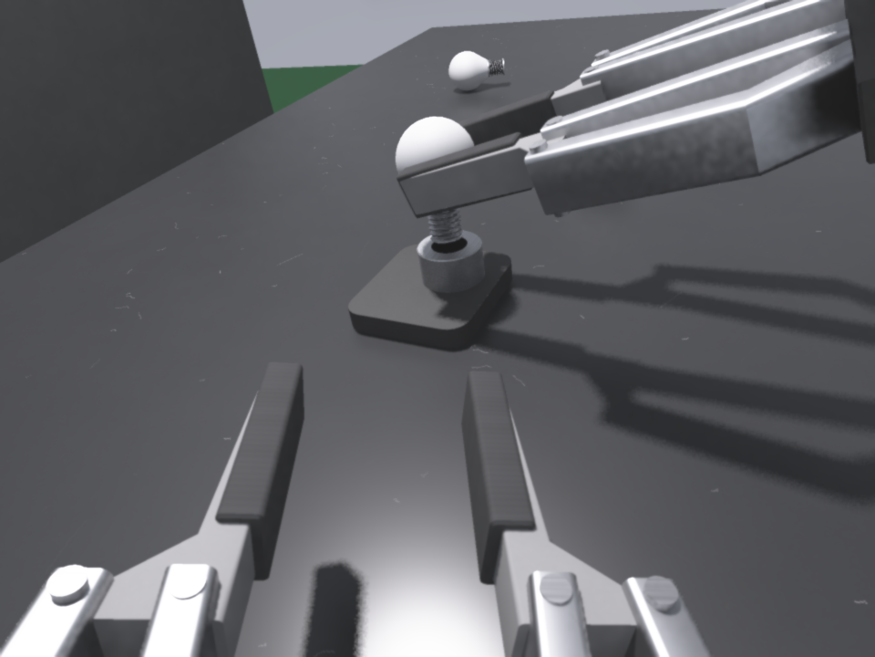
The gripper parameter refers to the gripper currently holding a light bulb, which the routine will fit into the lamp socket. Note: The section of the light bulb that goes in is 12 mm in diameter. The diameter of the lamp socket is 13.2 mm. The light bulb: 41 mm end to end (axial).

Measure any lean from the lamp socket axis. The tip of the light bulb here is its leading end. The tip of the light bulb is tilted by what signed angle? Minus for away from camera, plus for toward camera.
+8°
